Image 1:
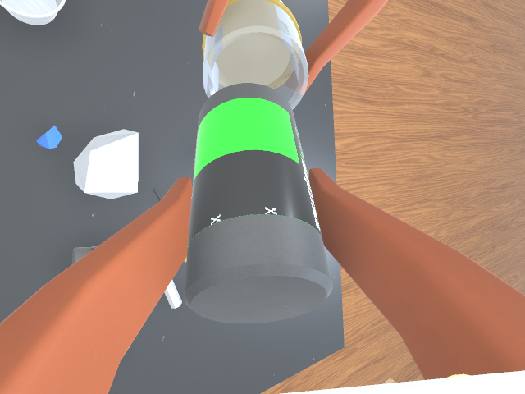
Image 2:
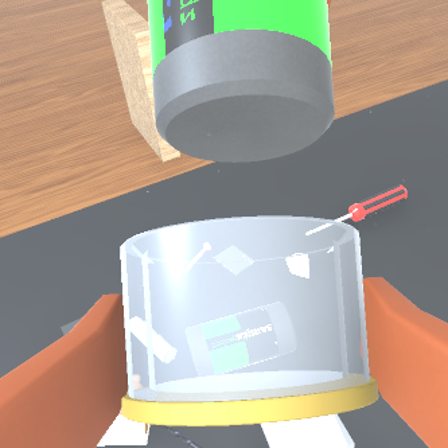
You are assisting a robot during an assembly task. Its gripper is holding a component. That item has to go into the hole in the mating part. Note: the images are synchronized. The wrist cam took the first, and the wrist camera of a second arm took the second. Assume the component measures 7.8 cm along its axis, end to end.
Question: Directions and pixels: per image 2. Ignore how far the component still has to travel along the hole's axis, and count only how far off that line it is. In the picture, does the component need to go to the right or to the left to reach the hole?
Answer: It needs to go to the left.
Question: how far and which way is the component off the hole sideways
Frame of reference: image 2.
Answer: 3 mm right
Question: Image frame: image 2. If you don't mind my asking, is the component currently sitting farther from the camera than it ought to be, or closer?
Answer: farther
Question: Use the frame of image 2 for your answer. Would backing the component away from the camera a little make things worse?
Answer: Yes
